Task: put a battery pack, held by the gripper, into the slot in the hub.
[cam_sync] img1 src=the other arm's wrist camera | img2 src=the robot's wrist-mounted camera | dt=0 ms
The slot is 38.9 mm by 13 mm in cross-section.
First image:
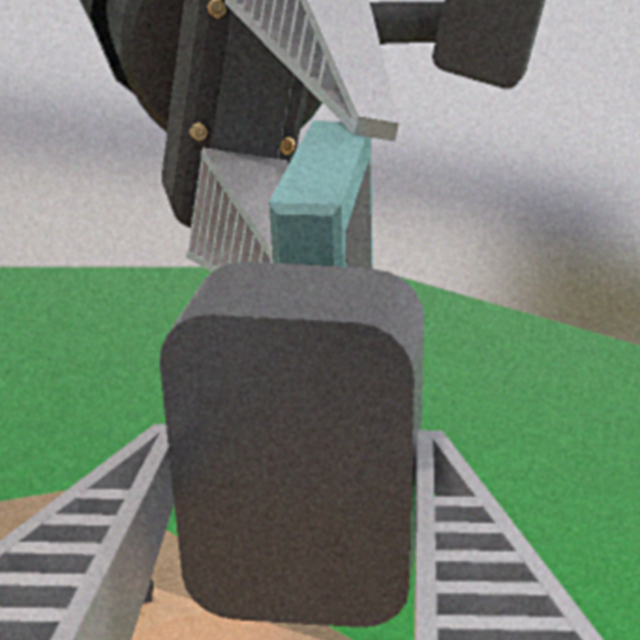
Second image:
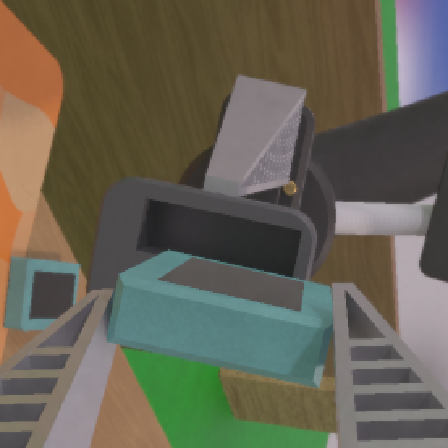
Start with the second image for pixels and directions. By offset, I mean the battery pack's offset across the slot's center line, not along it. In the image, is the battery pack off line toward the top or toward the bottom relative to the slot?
Toward the bottom
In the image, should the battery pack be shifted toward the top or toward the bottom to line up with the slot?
Toward the top
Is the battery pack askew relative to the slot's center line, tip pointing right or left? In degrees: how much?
Left, 1 degree
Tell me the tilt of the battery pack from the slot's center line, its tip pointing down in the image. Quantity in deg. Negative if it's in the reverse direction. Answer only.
-1
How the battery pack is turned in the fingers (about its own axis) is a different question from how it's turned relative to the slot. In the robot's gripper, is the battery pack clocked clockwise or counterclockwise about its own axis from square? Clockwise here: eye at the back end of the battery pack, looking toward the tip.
Clockwise
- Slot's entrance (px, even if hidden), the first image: (356, 400)
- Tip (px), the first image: (309, 313)
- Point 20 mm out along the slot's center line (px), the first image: (370, 351)
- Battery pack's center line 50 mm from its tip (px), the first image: (341, 220)
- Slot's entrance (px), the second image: (219, 240)
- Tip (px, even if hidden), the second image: (244, 292)
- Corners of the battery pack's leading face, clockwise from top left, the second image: (174, 257), (322, 290), (314, 328), (166, 295)
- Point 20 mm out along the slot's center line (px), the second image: (209, 244)
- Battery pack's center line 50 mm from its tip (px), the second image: (224, 326)
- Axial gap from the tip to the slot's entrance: 13.4 mm
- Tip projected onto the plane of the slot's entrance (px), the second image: (249, 287)
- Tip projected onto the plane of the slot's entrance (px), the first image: (296, 344)
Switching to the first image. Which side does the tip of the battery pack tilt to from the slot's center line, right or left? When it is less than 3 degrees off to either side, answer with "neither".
neither
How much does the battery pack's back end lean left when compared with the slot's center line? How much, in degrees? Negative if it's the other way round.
1
